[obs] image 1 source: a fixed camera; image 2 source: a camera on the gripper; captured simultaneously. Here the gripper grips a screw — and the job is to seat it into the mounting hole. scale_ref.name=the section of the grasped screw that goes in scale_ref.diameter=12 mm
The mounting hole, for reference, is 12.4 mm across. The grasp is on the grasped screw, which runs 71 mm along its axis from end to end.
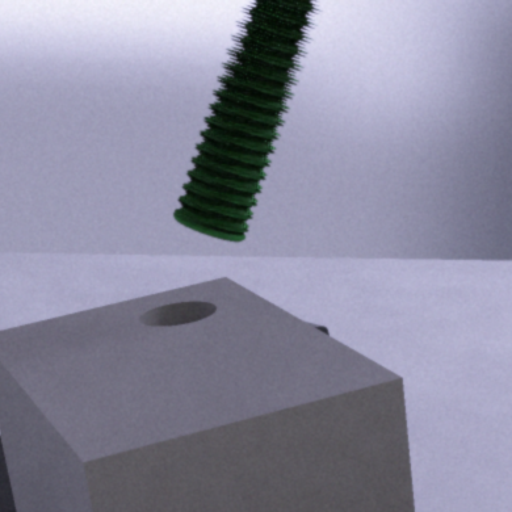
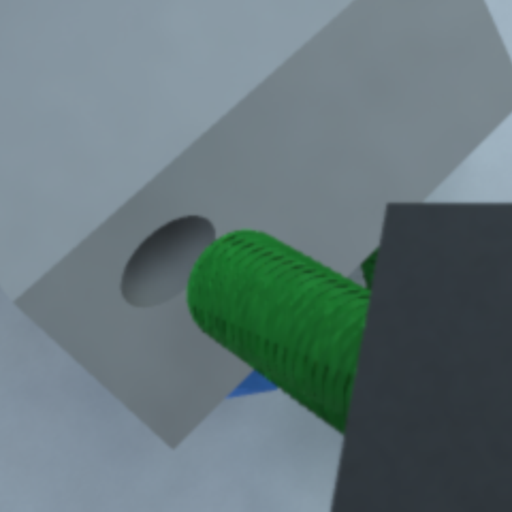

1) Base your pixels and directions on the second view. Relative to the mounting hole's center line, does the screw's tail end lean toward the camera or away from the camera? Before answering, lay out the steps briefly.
If it were straight, the screw would be seen about 54° from end-on
It's seen about 29° from end-on
Its tail end leans 54 - 29 = 25° toward the camera, so its leading end points away from the camera
Answer: toward
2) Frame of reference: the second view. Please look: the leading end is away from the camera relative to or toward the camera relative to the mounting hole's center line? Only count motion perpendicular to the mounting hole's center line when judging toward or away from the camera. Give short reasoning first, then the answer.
The second view: leading end at (235, 281), mounting hole at (169, 261)
The first view: leading end at (208, 229), mounting hole at (177, 313)
Let g be the gap along the axis, d the offset away from the second view's camera, and s the offset to the right in the second view
s ≈ 3.7 mm
In the second view it looks 6.6 mm out along the axis: 0.79 g + 0.62 d - 0.01 s = 6.6
In the first view it looks 6.5 mm across the axis (right is positive): -0.96 d + 0.29 s = 6.5
Solving: g = 12.8 mm, d = -5.7 mm
Answer: toward
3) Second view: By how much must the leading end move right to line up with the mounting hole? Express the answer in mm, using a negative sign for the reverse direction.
-3.7
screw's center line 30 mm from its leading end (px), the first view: (273, 32)
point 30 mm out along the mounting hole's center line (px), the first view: (148, 120)
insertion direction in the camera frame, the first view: [0.15, 0.91, 0.38]
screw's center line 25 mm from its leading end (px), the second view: (339, 348)
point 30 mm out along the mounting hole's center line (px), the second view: (314, 429)
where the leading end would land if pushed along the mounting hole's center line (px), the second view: (175, 215)
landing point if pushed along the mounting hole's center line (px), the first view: (220, 310)
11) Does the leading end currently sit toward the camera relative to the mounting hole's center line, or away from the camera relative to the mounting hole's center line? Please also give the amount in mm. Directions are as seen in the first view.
toward, 1.8 mm
